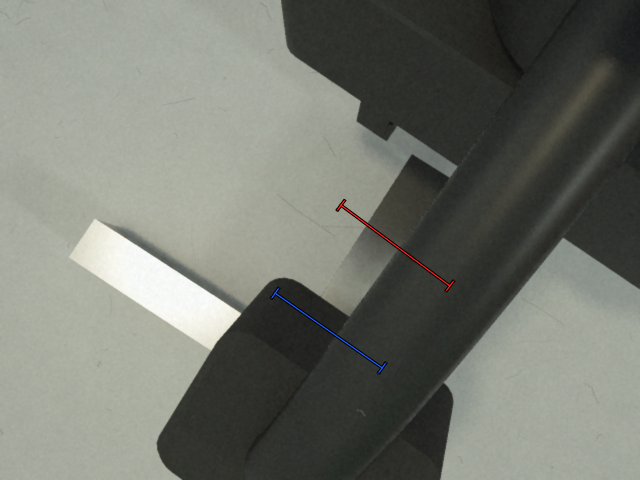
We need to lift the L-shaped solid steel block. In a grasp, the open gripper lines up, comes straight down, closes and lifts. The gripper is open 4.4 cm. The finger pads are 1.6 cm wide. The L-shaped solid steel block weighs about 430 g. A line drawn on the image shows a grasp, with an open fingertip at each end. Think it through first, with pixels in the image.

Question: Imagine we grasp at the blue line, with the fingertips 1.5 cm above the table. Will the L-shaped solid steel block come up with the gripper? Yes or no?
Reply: Open fingertips: (275, 293) and (382, 367)
Way in: clear.
The fingers overlap it by 0.7 cm from their tips.
Width at the pads: 1.4 cm
Once gripped, the pads press on it head-on.
Weight: about 430 g
Center of mass: (278, 289), 2.2 cm horizontally from the middle of where it's gripped
The pads can hold that.
Answer: Yes
